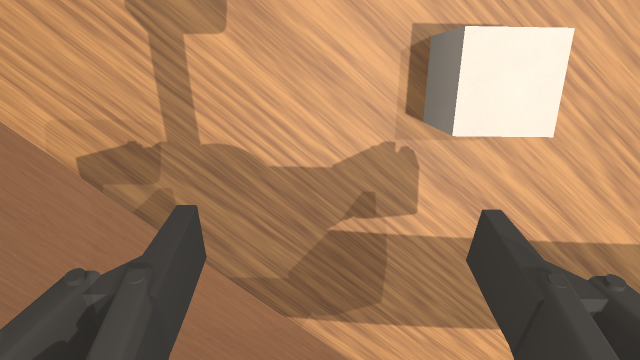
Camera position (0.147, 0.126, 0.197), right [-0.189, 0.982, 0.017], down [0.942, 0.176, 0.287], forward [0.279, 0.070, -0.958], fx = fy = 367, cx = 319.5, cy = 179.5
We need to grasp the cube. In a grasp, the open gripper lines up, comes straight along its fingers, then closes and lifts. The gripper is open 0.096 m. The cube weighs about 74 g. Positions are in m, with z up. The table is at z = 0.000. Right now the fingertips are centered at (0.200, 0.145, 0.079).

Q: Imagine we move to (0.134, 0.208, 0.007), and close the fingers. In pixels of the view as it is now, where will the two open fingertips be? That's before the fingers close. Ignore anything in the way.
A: (382, 73) and (571, 77)

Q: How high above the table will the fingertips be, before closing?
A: 0.007 m

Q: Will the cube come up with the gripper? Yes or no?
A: Yes

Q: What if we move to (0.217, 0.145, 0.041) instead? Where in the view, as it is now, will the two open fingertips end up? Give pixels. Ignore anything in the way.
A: (222, 231) and (428, 234)
